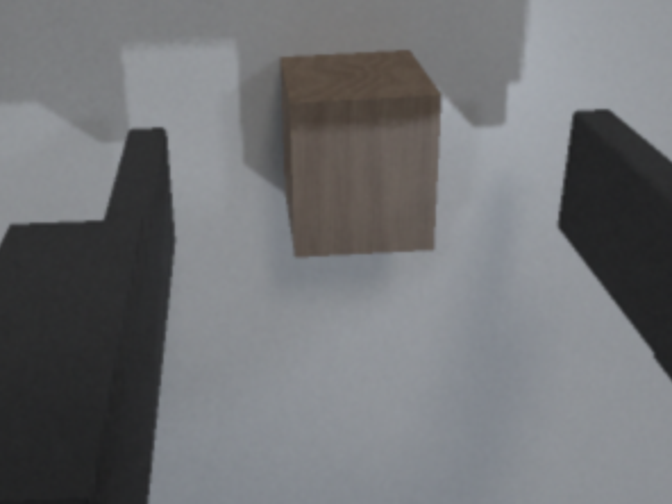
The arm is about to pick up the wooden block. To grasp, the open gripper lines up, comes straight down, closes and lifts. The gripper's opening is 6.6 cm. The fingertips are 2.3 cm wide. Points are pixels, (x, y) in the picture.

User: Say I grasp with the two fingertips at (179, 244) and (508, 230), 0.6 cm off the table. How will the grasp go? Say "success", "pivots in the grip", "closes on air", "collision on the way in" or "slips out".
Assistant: success
